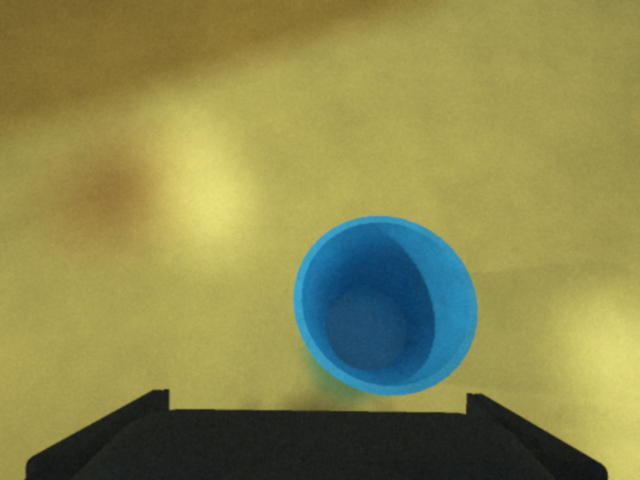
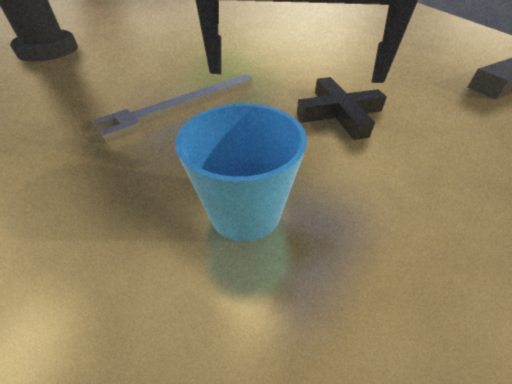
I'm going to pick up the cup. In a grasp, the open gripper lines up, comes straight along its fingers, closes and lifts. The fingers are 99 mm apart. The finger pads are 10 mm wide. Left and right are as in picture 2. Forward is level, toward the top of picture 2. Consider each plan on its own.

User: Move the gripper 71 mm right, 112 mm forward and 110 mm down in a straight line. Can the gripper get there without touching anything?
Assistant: No

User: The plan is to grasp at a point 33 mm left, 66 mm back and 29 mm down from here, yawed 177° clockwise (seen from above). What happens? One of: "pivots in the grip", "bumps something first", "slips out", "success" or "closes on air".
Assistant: slips out

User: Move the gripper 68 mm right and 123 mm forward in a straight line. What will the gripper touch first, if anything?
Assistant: Nothing

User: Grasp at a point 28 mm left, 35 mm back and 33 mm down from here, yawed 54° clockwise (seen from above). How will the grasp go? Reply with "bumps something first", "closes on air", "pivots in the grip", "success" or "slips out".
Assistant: success

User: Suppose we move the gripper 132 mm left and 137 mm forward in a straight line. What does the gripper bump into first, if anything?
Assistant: Nothing

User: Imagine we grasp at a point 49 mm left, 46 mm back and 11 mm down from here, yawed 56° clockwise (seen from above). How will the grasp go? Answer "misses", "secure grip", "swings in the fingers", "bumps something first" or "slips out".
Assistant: misses

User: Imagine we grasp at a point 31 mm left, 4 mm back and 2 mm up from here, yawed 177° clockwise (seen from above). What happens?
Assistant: The fingers miss it, and close on air.

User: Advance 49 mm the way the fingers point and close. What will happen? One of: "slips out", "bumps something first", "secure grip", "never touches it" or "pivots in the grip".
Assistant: bumps something first

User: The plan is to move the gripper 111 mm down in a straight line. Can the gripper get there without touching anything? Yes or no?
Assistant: No

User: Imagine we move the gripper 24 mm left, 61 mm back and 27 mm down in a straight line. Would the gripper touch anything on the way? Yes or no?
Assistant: Yes

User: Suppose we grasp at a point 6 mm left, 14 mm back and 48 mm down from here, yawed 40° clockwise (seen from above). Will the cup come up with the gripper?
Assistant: No.

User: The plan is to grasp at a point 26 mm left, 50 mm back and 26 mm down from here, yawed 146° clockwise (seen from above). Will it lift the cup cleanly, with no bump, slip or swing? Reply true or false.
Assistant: true

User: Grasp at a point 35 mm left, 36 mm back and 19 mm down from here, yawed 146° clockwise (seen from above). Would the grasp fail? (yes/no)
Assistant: no

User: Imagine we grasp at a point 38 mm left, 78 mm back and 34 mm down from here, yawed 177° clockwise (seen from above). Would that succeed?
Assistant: No
